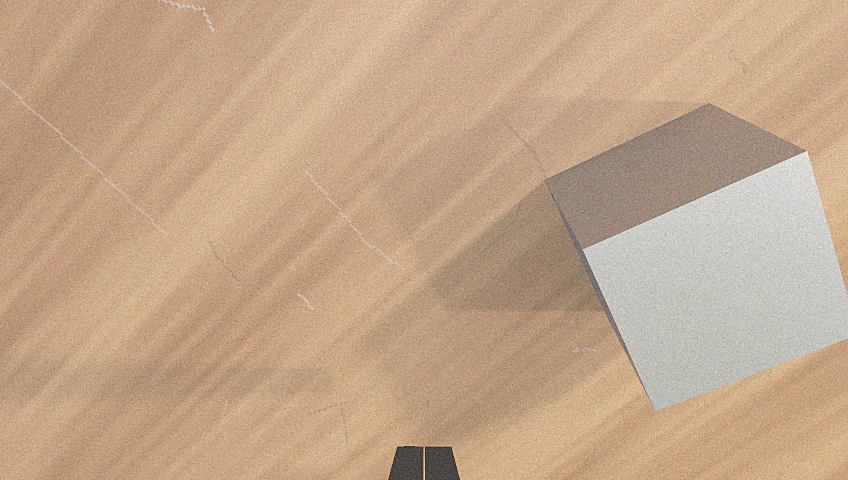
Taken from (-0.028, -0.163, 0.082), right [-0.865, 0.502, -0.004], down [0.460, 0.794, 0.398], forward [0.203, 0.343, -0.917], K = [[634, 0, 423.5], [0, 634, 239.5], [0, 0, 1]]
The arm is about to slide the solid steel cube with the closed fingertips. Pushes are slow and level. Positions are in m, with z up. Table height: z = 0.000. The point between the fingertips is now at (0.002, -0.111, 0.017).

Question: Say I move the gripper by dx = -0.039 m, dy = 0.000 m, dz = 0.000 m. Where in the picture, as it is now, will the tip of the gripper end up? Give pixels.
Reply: (706, 332)

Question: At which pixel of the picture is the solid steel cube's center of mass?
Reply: (683, 248)

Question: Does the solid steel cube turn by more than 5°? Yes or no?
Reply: Yes
